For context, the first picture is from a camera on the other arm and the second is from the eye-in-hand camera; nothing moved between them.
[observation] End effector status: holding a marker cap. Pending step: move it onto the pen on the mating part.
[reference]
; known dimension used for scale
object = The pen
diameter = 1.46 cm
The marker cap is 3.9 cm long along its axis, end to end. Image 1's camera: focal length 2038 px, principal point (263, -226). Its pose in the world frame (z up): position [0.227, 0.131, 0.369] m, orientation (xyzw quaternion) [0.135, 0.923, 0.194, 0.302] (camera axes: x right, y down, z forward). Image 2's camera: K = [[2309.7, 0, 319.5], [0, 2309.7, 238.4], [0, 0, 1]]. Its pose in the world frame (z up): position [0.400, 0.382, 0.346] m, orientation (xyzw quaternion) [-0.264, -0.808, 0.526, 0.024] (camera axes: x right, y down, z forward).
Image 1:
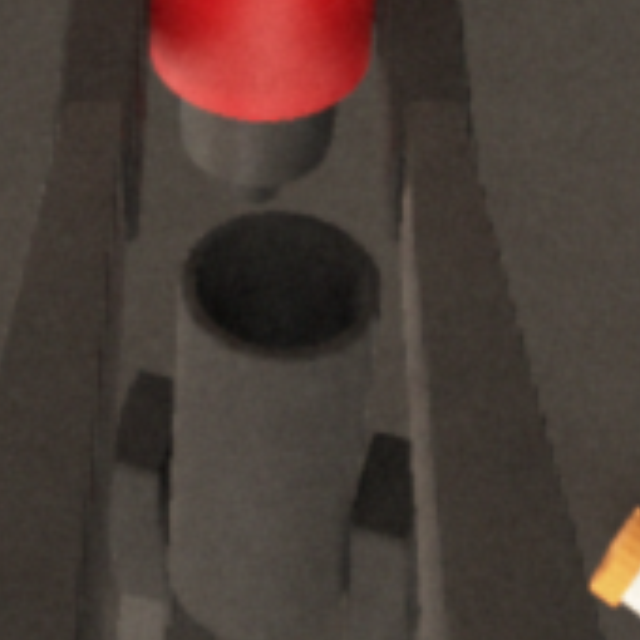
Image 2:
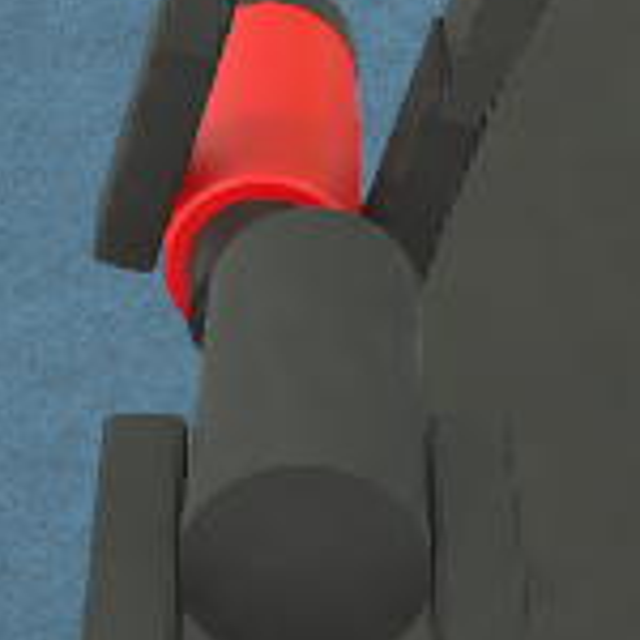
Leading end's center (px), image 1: (281, 281)
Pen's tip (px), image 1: (255, 187)
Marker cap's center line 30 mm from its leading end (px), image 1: (263, 504)
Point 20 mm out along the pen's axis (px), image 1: (248, 342)
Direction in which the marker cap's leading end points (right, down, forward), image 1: [0.05, -0.84, -0.54]
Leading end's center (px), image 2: (314, 298)
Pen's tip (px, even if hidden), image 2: (260, 354)
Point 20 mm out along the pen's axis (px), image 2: (255, 482)
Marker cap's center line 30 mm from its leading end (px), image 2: (306, 500)
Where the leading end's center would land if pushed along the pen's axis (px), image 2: (314, 280)
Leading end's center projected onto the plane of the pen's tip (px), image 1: (282, 255)
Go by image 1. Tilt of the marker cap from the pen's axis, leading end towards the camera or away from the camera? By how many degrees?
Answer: Towards, 1°
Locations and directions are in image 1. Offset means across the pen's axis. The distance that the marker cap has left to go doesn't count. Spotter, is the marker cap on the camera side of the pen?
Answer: Yes
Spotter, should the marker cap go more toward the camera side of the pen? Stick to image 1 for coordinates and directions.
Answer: No
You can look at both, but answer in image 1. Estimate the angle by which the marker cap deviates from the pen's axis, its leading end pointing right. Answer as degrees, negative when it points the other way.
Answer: 1
